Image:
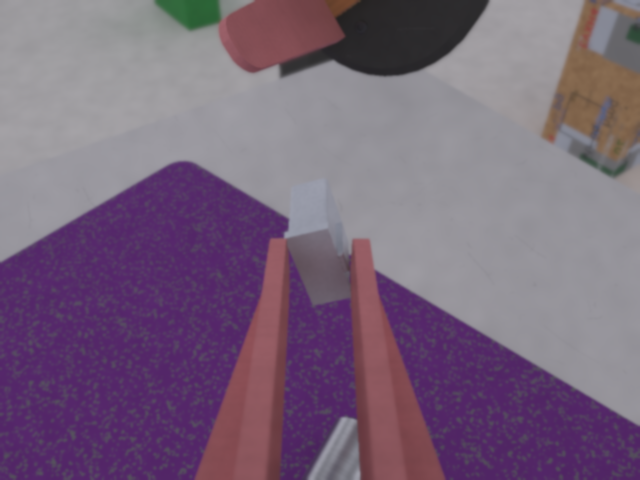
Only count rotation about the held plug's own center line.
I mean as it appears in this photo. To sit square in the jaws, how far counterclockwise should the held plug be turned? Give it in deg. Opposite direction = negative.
-17

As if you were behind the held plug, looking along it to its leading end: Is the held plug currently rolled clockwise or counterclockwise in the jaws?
Counterclockwise

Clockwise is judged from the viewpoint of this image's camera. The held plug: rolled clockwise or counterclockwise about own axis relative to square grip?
Counterclockwise
